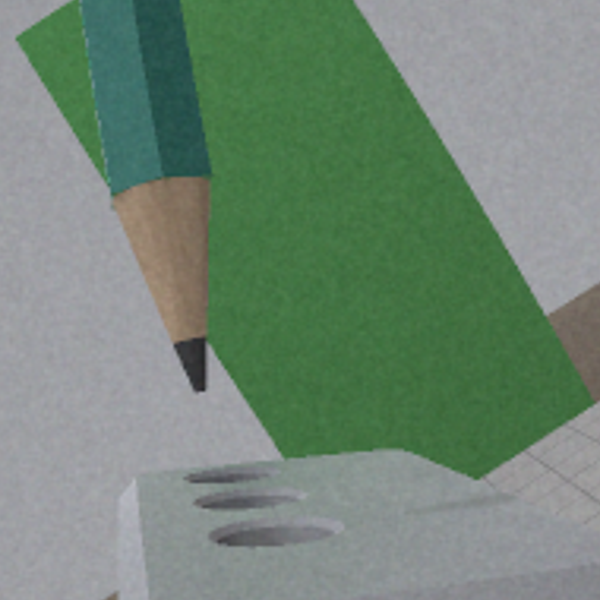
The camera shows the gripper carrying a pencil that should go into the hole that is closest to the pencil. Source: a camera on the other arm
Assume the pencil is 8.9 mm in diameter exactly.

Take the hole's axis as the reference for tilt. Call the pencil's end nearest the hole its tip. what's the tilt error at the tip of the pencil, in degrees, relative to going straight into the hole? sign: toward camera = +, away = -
+7°
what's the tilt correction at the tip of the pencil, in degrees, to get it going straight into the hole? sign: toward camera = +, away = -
-7°
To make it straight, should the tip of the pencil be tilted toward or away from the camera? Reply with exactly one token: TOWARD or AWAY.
AWAY
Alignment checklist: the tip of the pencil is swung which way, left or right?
right
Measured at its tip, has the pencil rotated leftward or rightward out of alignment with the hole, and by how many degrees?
Rightward, 8°
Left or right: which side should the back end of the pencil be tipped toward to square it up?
Right
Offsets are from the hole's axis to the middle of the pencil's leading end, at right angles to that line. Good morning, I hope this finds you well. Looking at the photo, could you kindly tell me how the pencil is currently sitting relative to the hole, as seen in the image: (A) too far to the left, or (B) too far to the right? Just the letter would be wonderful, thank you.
A
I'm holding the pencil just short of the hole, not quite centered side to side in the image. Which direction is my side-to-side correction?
Rightward.
